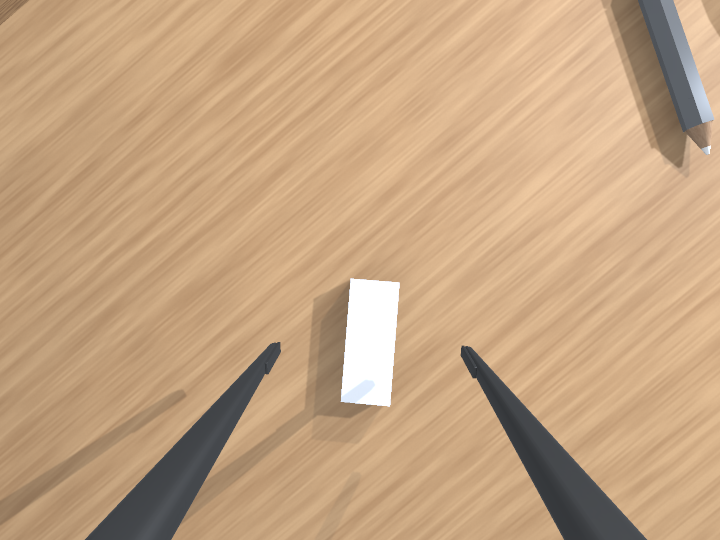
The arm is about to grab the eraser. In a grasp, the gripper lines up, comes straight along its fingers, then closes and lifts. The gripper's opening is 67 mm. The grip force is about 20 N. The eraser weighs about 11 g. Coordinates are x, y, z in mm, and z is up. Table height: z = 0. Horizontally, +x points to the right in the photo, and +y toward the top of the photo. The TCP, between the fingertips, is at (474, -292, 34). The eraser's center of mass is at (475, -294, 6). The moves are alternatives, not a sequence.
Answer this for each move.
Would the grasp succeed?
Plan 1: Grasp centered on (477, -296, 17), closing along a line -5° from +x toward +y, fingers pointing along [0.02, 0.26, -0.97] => No
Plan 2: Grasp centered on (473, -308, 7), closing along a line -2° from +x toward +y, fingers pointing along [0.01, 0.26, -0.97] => Yes
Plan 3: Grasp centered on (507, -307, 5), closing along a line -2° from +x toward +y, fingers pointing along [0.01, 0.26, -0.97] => No
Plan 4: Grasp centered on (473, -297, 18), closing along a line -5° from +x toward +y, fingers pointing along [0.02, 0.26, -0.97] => No
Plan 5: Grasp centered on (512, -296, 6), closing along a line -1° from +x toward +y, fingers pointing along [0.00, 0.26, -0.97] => No
